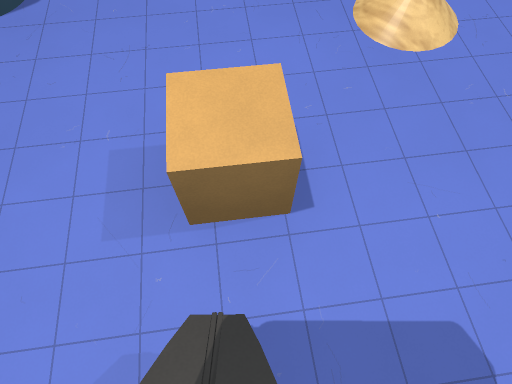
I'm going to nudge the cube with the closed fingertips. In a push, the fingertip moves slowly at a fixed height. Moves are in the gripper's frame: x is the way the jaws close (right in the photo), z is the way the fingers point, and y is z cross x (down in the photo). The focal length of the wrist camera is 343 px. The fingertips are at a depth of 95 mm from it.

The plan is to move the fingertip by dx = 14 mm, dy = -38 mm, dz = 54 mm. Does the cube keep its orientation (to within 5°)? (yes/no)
no

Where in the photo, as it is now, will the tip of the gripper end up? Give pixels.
(266, 139)
